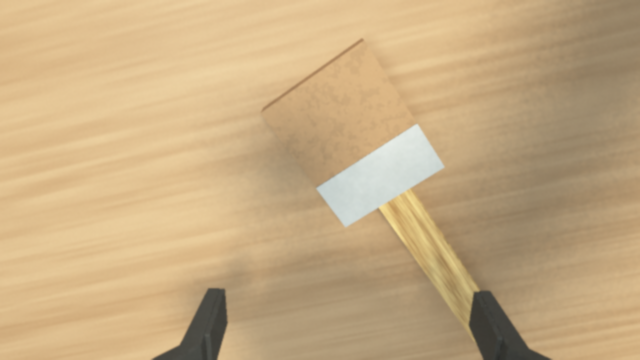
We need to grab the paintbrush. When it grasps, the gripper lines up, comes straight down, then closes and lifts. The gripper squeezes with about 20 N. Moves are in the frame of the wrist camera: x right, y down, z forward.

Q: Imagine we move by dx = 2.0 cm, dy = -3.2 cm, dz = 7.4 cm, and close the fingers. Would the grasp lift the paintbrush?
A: Yes

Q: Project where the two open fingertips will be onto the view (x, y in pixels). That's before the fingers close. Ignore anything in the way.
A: [295, 203] and [462, 204]

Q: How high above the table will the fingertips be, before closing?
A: 0.8 cm
